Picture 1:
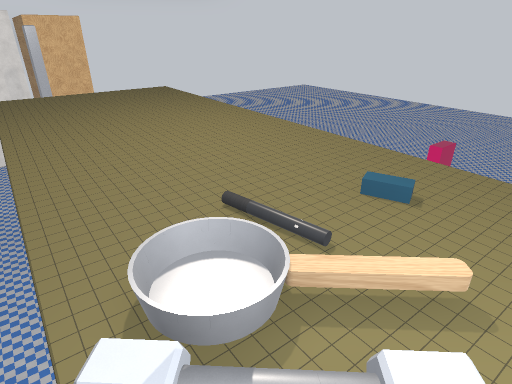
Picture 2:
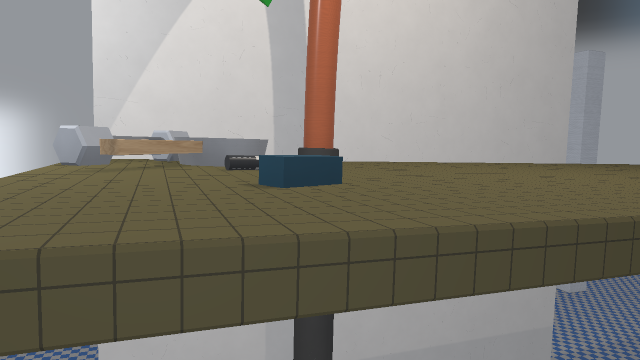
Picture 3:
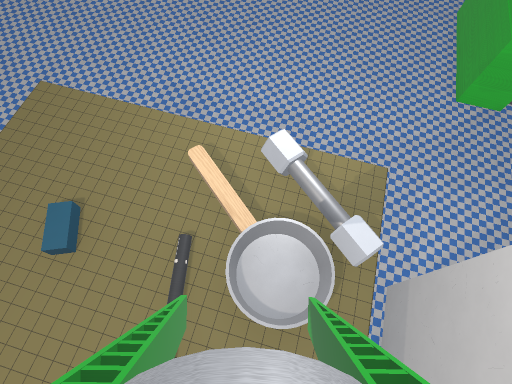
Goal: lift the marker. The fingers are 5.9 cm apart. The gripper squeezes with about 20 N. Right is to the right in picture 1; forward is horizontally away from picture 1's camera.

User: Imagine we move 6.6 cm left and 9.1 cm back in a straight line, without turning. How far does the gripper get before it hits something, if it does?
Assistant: All the way
